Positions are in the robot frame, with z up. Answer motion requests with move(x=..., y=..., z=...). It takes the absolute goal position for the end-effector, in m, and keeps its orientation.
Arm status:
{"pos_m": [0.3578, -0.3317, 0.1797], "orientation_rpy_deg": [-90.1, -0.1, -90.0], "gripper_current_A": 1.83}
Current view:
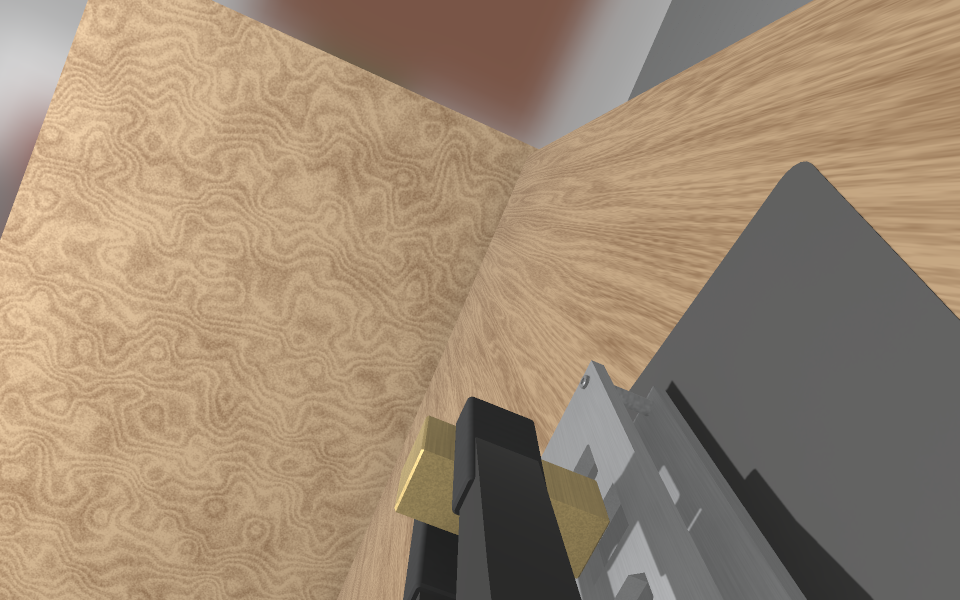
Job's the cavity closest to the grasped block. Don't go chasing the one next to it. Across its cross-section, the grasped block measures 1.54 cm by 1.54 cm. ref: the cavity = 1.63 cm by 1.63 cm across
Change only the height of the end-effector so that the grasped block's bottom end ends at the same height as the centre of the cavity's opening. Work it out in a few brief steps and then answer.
Now at [0.3578, -0.3317, 0.1797]
Move by [0.0000, 0.0000, -0.0035]
x: 0.3578 + 0.0000 = 0.3578
y: -0.3317 + 0.0000 = -0.3317
z: 0.1797 - 0.0035 = 0.1762
So: move(x=0.3578, y=-0.3317, z=0.1762)

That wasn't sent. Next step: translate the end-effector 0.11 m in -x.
move(x=0.2478, y=-0.3317, z=0.1797)
